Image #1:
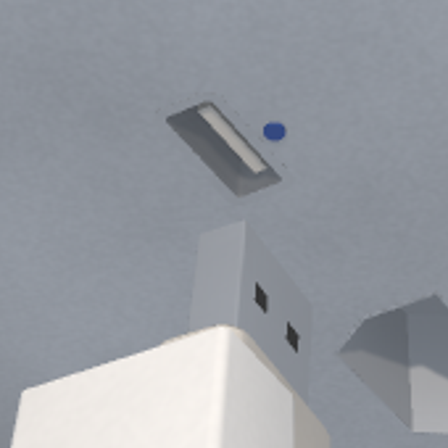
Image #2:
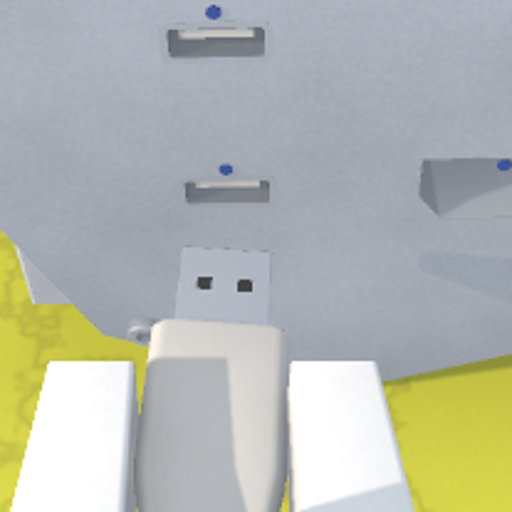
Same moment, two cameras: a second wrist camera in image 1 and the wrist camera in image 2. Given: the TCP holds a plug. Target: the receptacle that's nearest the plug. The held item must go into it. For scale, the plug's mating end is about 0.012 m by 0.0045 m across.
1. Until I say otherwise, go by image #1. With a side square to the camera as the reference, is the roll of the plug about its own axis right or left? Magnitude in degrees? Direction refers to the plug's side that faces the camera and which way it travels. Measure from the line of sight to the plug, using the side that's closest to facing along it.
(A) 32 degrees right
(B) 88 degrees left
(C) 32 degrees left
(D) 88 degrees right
C

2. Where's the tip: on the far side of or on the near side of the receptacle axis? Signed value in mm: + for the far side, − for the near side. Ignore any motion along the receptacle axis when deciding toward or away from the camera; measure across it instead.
-2

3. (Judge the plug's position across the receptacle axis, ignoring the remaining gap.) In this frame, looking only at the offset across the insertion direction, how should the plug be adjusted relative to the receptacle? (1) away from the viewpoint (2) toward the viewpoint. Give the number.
1

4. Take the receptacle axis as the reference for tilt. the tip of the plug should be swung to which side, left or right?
left

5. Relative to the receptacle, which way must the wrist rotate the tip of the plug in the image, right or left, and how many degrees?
Left, 2 degrees
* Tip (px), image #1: [256, 269]
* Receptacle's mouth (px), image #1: [224, 150]
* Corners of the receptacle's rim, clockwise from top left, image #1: [163, 118], [209, 98], [284, 180], [238, 198]
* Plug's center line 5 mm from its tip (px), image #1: [252, 318]
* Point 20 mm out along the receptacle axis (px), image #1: [214, 336]
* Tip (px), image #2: [227, 257]
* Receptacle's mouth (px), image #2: [227, 192]
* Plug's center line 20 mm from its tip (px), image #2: [216, 396]
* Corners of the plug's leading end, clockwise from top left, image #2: [182, 245], [272, 250], [271, 270], [183, 264]
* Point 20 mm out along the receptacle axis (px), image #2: [224, 309]
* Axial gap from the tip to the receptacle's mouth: 14 mm
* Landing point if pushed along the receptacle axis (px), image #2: [229, 176]
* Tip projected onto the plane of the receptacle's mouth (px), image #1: [260, 139]
